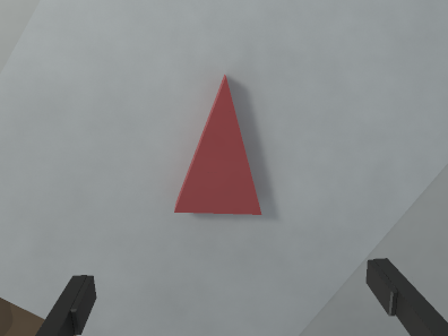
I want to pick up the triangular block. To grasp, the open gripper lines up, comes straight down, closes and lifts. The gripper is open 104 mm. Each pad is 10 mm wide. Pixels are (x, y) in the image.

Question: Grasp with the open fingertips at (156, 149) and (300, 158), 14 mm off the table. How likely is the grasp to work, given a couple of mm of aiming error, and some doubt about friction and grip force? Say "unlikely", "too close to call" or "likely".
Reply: too close to call
